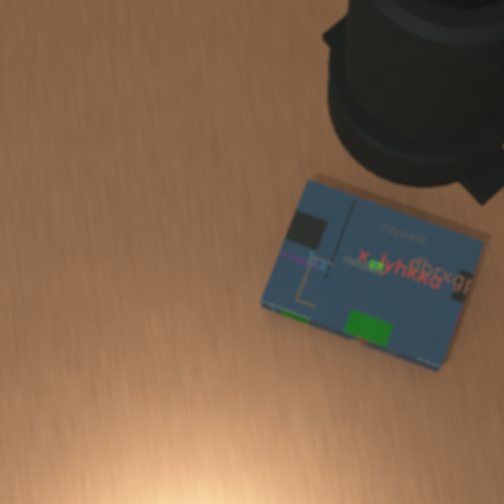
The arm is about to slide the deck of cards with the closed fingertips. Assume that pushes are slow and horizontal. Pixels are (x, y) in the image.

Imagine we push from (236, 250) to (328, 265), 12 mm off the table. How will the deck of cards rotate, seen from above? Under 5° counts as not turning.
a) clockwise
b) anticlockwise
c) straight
c
